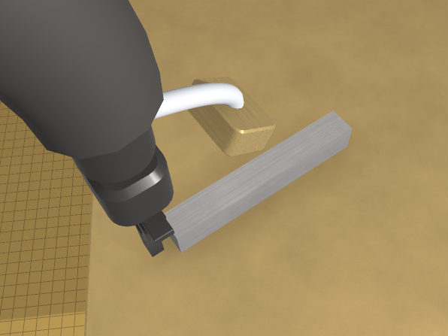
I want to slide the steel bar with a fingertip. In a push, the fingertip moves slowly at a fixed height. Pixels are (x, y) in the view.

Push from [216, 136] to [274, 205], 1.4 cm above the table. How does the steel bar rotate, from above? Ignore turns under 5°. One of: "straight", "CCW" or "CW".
CCW
